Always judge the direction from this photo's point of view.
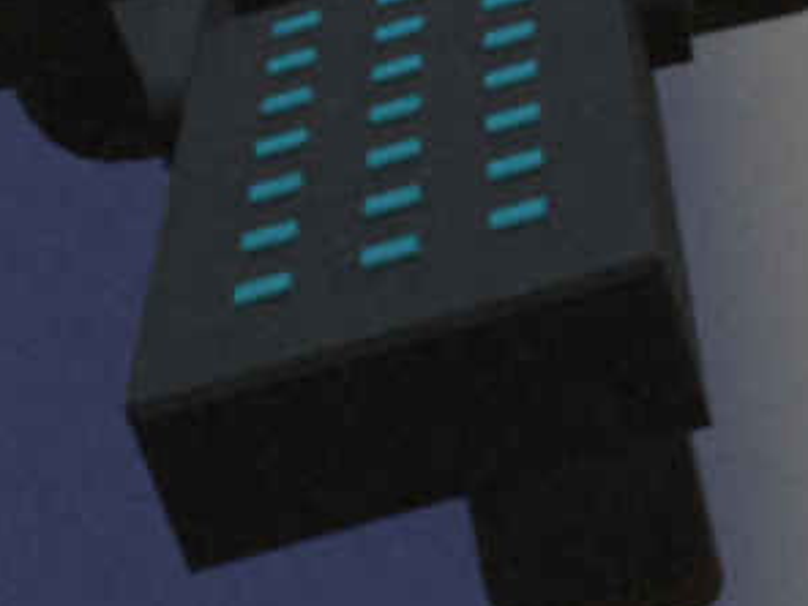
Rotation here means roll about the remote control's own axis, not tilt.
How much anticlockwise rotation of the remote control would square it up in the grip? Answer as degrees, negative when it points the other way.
-4.0
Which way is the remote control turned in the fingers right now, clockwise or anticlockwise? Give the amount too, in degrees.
4.0 degrees anticlockwise
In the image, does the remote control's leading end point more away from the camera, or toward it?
toward
